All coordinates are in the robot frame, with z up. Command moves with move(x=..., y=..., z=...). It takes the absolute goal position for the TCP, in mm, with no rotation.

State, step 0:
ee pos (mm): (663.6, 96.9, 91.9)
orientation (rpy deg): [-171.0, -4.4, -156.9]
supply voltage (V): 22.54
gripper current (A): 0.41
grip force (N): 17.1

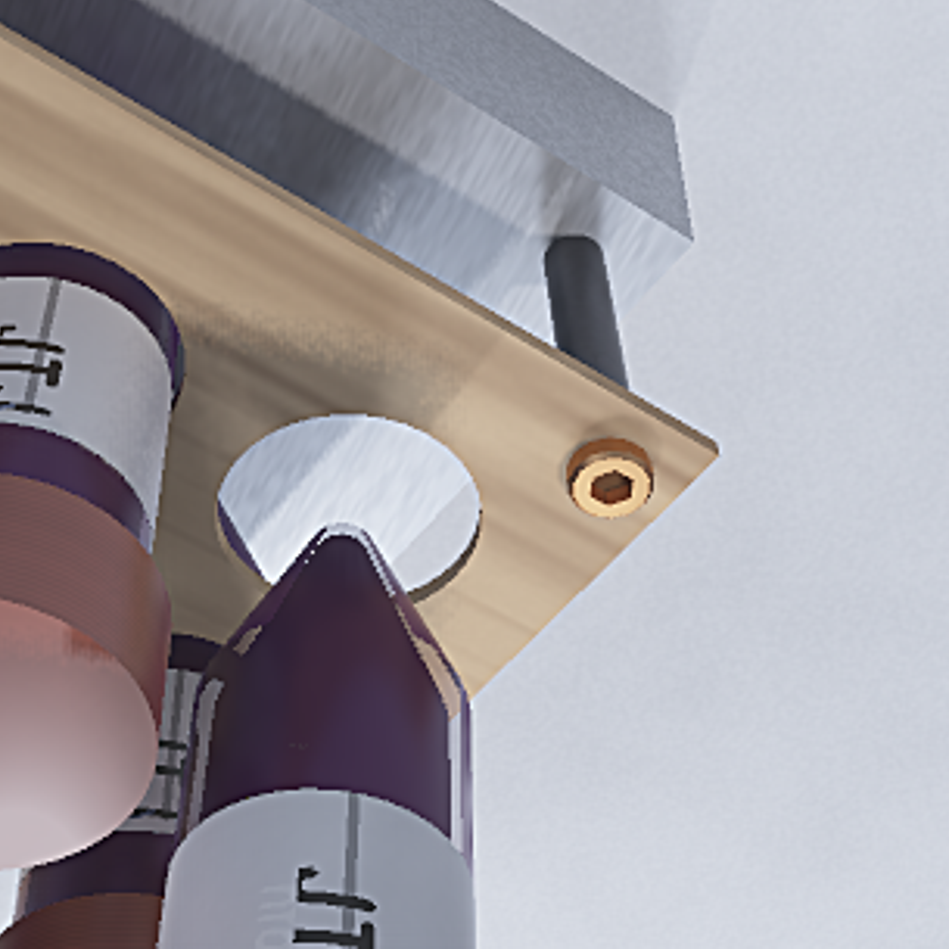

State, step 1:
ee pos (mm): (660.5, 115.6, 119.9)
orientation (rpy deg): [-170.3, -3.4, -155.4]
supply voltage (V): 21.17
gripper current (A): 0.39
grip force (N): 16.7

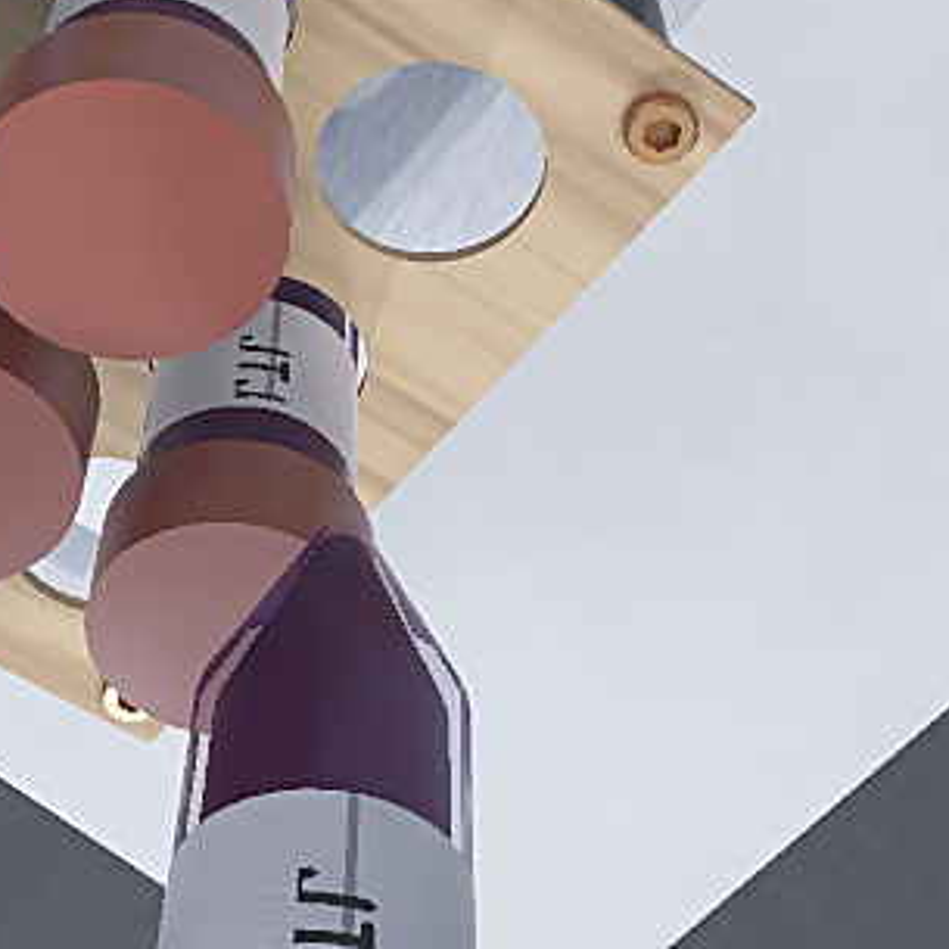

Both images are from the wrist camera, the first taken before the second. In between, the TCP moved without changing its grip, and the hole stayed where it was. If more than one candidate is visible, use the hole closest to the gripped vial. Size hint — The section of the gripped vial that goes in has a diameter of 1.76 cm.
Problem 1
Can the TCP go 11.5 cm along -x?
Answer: move(x=545.5, y=115.6, z=119.9)
